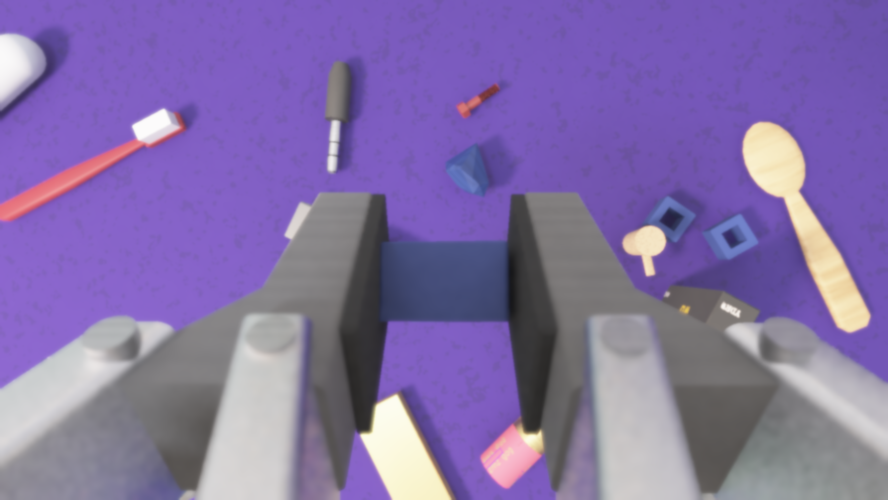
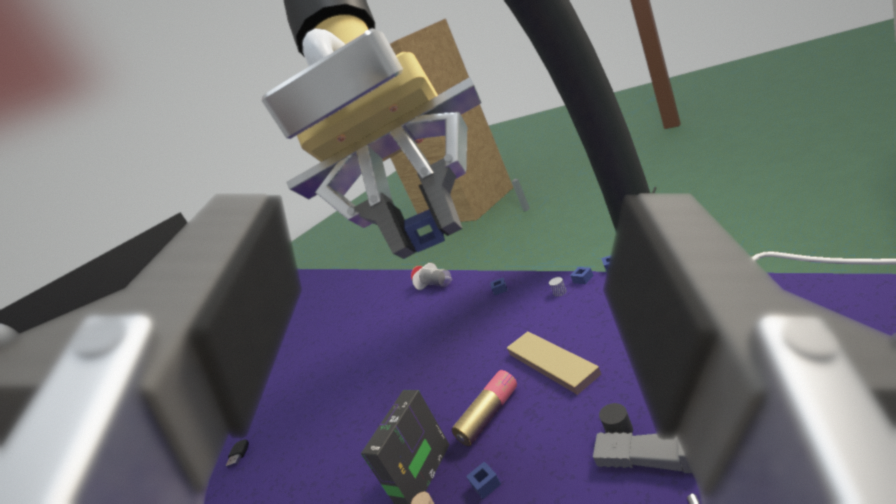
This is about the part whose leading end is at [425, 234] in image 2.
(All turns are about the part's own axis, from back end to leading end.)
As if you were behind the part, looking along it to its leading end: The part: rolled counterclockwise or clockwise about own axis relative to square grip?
Counterclockwise

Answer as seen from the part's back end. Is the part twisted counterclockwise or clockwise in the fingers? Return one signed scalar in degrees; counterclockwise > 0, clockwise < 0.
5
